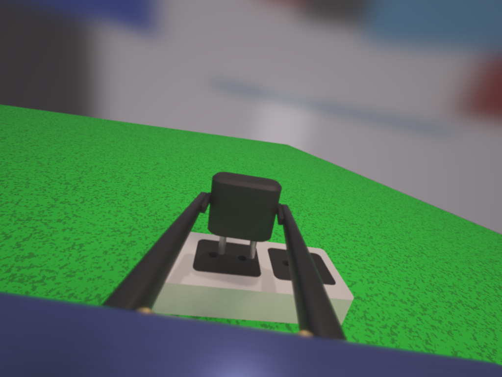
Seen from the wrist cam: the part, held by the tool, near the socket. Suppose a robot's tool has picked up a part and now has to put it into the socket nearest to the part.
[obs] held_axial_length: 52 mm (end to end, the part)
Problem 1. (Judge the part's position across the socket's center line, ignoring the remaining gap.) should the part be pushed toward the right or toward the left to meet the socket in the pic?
toward the left

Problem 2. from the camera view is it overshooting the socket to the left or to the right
to the right

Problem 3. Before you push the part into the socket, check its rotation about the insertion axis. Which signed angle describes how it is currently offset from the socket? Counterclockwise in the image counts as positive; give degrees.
-7°

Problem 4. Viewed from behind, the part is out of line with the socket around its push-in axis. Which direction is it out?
Clockwise

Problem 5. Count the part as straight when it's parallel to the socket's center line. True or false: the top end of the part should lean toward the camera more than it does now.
False

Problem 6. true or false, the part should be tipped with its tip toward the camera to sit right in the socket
true

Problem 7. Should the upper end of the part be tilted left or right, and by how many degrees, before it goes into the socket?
Right, 3 degrees

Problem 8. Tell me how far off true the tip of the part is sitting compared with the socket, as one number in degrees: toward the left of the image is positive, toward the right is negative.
-3°
